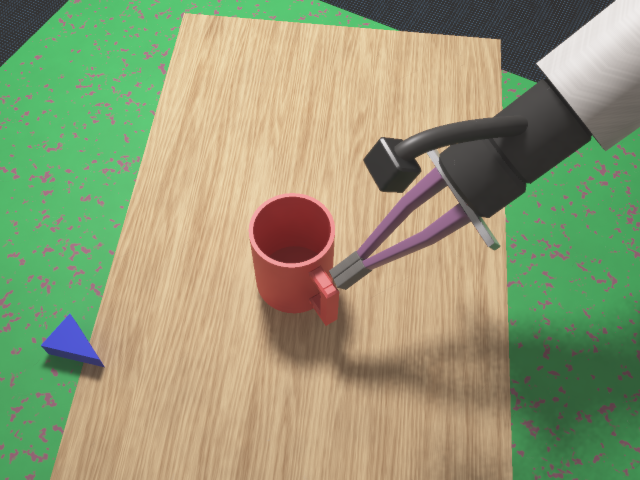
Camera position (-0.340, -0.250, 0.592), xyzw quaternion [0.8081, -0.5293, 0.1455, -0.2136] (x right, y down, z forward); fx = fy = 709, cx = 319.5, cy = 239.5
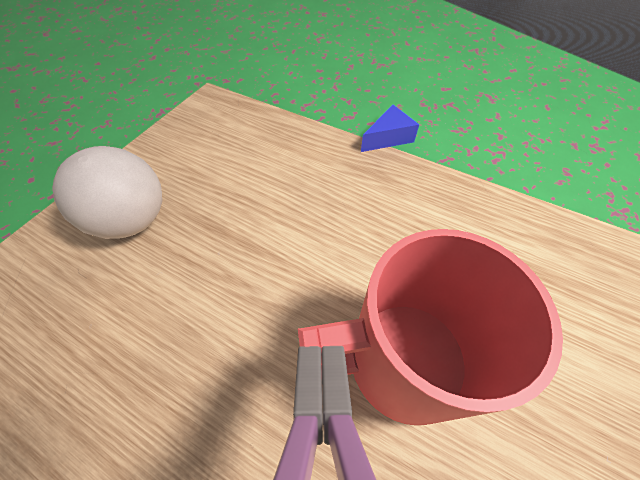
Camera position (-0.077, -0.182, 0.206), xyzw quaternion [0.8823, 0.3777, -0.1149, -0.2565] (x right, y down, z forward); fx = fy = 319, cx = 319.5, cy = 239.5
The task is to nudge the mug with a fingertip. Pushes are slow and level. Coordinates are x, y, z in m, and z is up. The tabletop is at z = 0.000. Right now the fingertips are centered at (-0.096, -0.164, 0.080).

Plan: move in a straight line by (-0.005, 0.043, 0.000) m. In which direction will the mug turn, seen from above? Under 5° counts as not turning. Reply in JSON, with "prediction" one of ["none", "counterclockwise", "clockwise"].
{"prediction": "clockwise"}

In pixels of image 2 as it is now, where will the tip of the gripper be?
(385, 280)

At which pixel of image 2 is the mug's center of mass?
(413, 343)

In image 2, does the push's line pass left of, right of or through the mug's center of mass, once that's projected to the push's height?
Left of it

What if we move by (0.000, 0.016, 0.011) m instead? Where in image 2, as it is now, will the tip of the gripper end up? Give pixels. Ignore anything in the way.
(352, 322)

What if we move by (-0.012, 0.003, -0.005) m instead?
(307, 335)

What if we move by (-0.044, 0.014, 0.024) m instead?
(269, 234)

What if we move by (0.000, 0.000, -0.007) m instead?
(321, 364)

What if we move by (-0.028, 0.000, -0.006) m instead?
(276, 313)

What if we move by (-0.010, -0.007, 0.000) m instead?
(288, 353)

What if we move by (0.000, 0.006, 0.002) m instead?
(332, 347)

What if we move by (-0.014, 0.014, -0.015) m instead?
(323, 321)
